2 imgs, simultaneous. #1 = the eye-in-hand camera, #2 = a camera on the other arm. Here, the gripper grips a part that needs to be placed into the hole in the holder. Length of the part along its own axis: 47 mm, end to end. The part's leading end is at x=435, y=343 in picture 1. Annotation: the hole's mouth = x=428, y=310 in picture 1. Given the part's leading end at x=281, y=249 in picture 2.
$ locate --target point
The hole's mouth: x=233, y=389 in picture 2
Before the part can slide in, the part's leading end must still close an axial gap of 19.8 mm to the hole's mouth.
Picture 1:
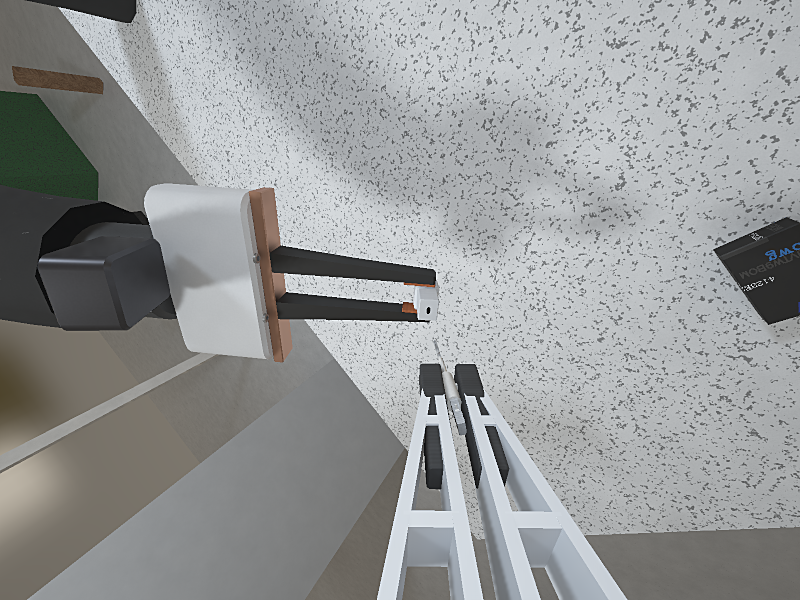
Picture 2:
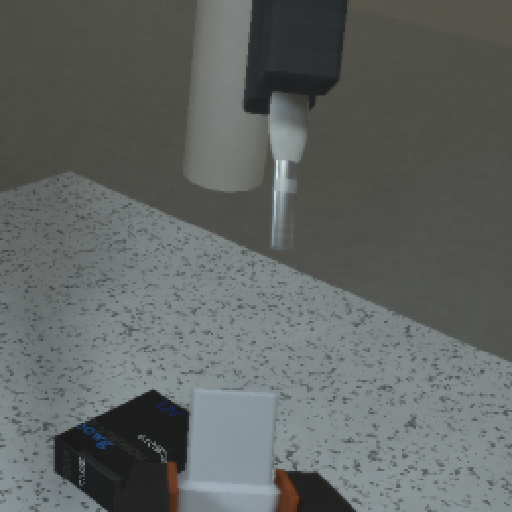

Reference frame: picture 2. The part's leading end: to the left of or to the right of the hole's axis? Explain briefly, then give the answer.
Tip at x=281, y=249, hole at x=233, y=389
Gap along the axis ≈ 19.8 mm
Pushed straight in, it lands at x=270, y=390
Its miss has a component of 36.8 px to the right
Scale that way ≈ 7.03 px/mm
Offset = 36.8 / 7.03 = 5.2 mm
So: Right

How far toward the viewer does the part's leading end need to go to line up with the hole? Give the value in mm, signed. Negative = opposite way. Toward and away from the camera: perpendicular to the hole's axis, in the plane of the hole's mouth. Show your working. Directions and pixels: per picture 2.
Picture 2: tip at x=281, y=249, hole at x=233, y=389
Picture 1: tip at x=435, y=343, hole at x=428, y=310
Let g be the gap along the axis, d the offset away from picture 2's camera, and s the offset to the right in picture 2
s ≈ 5.2 mm
In picture 2 it looks 19.9 mm out along the axis: 1.0 g + 0.06 d = 19.9
In picture 1 it looks 0.6 mm across the axis (right is positive): 0.94 d - 0.34 s = 0.6
Solving: g = 19.7 mm, d = 2.5 mm
So: +2.5

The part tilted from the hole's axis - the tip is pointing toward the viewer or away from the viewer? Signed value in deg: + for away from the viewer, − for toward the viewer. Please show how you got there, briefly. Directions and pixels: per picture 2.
If it were straight, the part would be seen about 95° from end-on
It's seen about 100° from end-on
Its tail end leans 100 - 95 = 5° away from the viewer, so its tip points toward the viewer
So: -5

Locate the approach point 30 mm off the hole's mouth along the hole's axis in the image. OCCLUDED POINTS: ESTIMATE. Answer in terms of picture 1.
x=434, y=346

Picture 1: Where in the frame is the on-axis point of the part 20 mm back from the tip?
x=444, y=372

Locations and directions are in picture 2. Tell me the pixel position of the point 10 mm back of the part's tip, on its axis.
x=285, y=175

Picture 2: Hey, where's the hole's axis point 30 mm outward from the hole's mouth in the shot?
x=249, y=167

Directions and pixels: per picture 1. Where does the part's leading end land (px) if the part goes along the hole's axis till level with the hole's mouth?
x=431, y=320

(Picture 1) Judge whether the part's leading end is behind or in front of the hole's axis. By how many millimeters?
Behind, 5.8 mm

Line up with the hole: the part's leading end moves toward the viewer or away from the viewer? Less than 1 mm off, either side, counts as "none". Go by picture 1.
Toward
